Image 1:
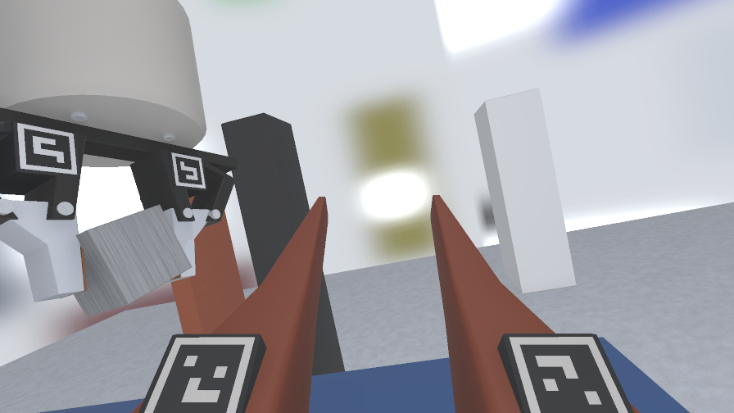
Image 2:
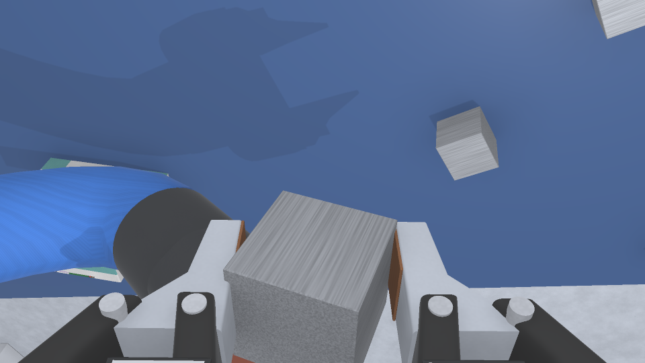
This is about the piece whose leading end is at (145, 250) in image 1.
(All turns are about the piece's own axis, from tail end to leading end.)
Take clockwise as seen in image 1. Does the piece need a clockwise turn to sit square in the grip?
yes

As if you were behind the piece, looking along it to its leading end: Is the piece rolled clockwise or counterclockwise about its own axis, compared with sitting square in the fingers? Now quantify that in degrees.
21° clockwise

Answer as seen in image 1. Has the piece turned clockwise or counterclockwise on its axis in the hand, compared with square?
counterclockwise
